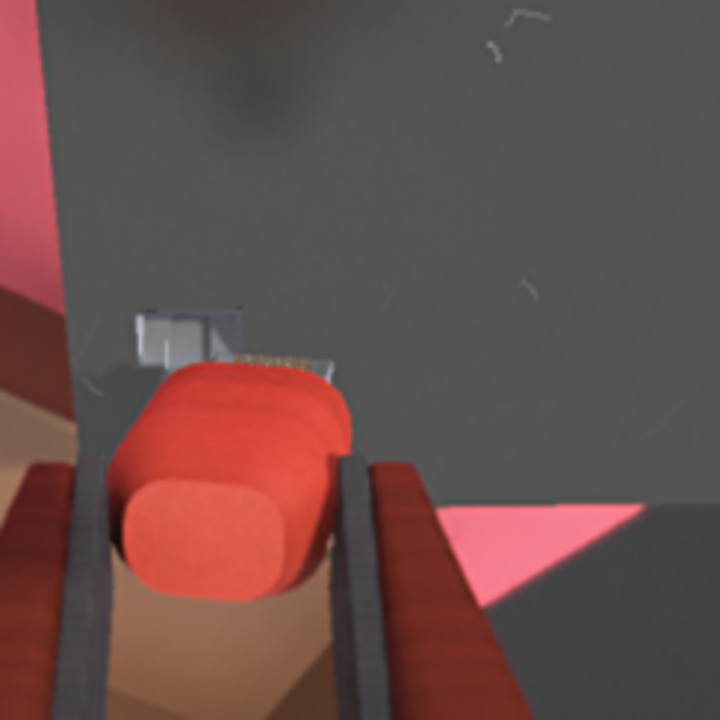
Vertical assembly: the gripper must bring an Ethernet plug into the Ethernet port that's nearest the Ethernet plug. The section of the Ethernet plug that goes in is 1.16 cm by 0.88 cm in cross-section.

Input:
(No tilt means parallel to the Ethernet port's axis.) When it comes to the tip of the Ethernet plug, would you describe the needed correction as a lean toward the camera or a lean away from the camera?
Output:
Toward
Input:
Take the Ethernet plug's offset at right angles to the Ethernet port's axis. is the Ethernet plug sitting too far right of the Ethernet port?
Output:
yes
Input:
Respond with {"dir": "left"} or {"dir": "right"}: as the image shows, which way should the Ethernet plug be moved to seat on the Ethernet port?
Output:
{"dir": "left"}
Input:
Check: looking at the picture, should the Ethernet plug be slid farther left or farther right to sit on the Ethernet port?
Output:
Farther left
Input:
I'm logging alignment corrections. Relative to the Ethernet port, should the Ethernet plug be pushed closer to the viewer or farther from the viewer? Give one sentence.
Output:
It should be pushed farther from the viewer.
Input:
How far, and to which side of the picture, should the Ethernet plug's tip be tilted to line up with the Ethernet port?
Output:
10° to the left
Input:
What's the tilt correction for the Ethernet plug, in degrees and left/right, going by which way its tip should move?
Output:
10° left
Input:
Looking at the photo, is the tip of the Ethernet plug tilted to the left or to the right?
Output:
To the right.
